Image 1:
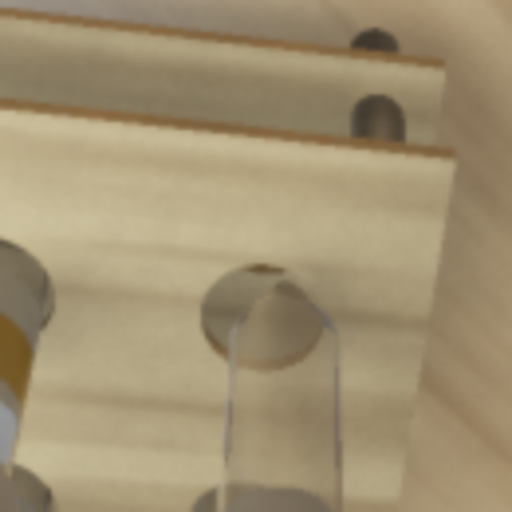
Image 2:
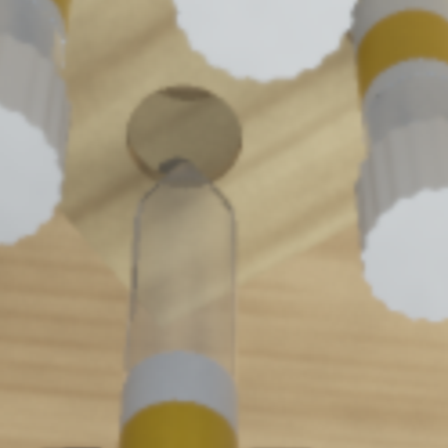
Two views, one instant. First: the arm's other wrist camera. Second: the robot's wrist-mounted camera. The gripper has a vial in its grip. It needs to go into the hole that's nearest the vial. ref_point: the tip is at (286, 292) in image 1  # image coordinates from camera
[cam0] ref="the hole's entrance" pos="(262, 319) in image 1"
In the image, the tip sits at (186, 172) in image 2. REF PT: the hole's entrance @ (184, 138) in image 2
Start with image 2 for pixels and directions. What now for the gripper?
Move the vial 3.6 mm towards the camera. Then push it straight in.
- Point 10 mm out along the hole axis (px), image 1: (259, 384)
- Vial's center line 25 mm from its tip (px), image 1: (281, 466)
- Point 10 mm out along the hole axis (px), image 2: (182, 197)
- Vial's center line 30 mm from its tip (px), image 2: (180, 370)
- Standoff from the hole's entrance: 0.1 mm
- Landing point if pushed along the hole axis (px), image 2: (186, 172)
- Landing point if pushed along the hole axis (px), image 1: (286, 291)
